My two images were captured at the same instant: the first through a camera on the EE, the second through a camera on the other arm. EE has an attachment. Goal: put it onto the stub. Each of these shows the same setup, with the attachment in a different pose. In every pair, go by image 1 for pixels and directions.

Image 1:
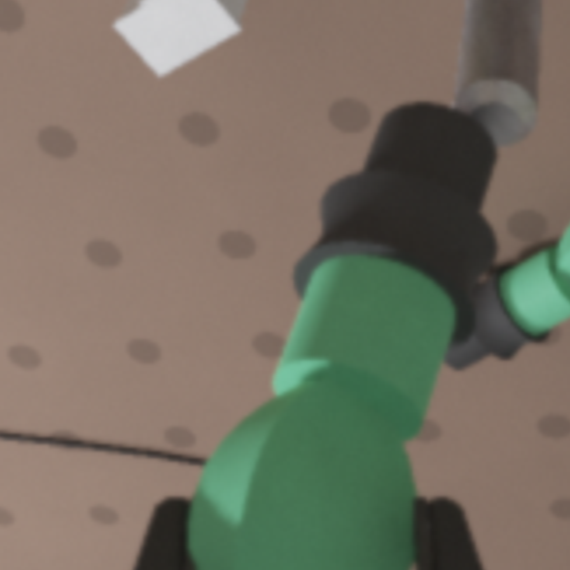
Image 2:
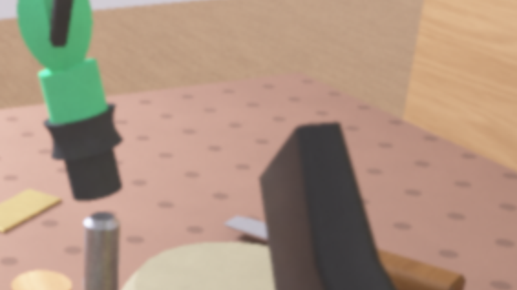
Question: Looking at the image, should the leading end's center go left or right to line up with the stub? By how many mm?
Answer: 6.8 mm right
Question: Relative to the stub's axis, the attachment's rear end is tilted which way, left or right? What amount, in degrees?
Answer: 10 degrees left

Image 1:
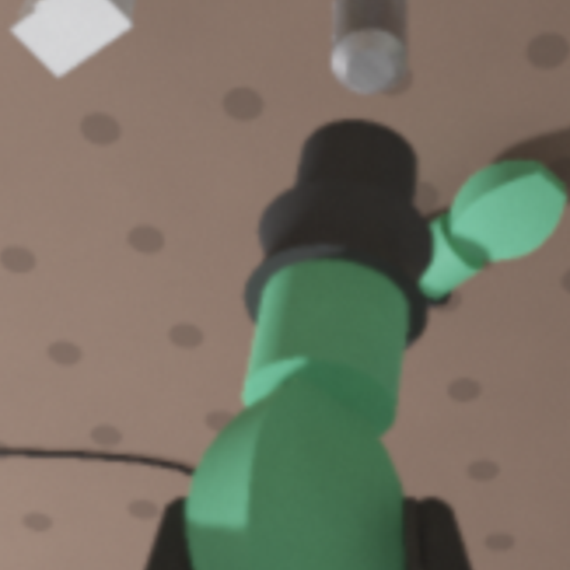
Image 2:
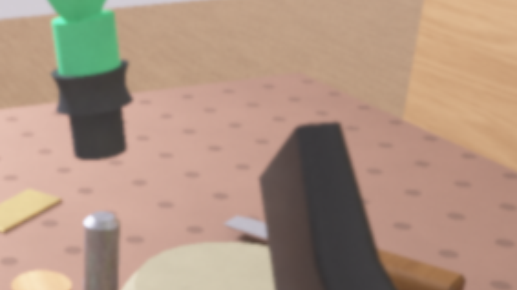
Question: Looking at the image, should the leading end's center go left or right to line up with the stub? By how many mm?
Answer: 1.2 mm right
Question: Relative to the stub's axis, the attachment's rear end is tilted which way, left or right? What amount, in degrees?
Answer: 6 degrees left

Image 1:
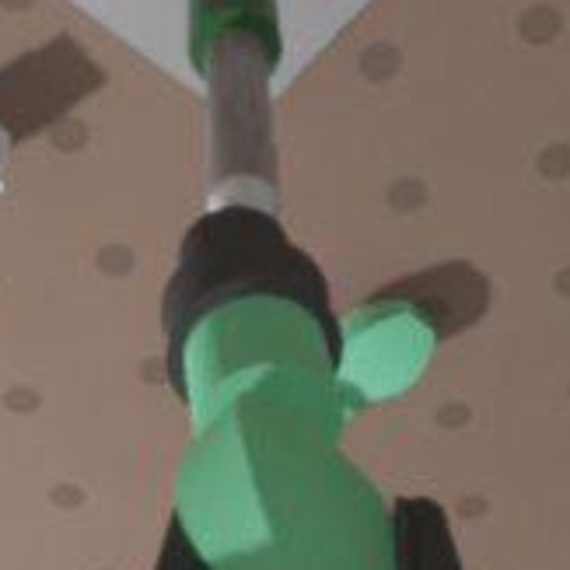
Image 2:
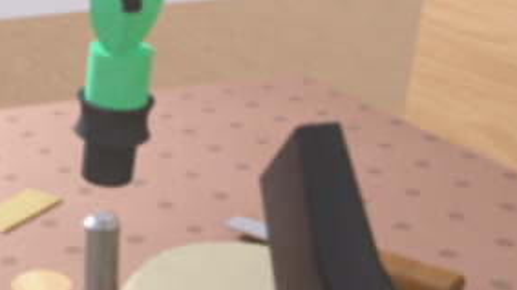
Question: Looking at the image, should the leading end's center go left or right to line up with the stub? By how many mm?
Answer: 1.9 mm right
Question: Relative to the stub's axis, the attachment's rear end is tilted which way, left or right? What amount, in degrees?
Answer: 5 degrees right

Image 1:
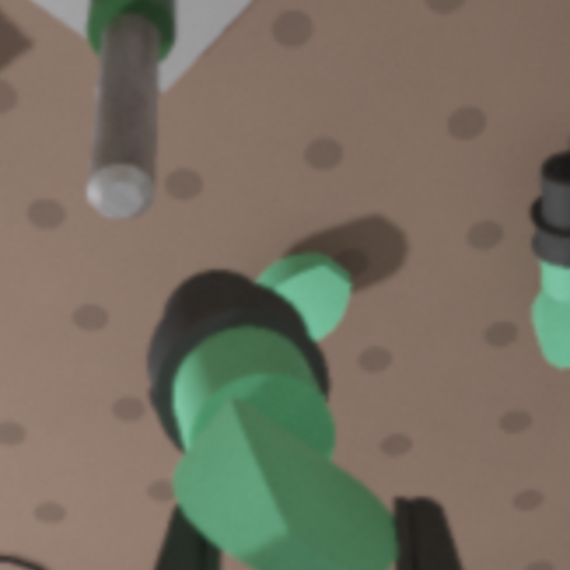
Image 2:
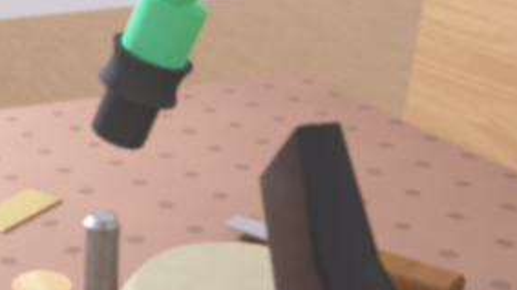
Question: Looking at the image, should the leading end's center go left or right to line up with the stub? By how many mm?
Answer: 14.4 mm left
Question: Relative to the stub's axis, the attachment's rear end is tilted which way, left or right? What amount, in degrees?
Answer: 6 degrees right
